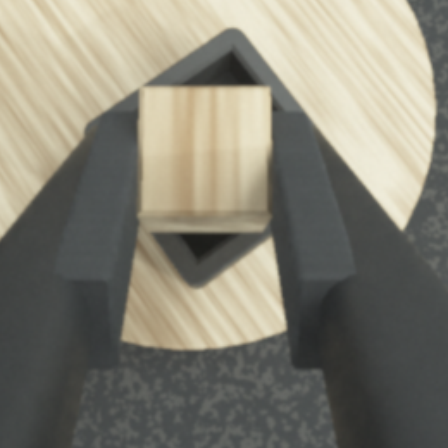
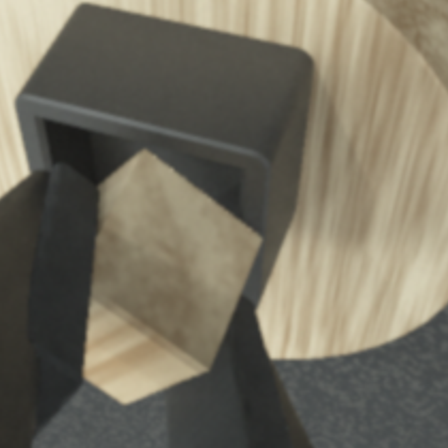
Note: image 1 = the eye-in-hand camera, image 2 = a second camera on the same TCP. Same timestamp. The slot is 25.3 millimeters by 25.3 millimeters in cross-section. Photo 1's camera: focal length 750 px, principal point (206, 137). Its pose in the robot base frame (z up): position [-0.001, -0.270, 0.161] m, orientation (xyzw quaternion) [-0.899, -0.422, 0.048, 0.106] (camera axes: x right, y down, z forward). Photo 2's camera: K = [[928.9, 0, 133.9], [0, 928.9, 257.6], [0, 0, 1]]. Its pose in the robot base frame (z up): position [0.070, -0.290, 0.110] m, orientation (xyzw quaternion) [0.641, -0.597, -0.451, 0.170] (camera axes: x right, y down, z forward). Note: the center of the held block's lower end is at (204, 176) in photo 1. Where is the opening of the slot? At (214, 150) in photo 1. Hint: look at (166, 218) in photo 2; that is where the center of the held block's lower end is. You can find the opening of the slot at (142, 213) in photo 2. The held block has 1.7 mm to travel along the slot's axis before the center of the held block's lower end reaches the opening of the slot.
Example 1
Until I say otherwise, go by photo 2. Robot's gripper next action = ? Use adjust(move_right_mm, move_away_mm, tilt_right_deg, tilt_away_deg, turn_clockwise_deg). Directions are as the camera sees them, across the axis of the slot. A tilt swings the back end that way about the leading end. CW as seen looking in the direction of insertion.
adjust(-3.0, 4.0, 0, 0, -36)
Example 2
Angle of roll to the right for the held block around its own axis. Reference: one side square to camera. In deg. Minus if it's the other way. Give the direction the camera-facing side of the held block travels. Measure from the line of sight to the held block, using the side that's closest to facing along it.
18
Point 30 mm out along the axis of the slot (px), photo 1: (218, 98)
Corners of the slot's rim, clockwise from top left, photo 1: (107, 133), (231, 48), (323, 167), (197, 259)
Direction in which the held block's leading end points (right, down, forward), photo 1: [0.00, 0.23, 0.97]
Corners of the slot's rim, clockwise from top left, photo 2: (39, 120), (239, 171), (233, 296), (64, 247)
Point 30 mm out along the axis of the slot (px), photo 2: (41, 411)
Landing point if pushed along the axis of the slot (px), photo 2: (171, 207)
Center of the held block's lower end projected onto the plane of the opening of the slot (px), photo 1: (204, 178)
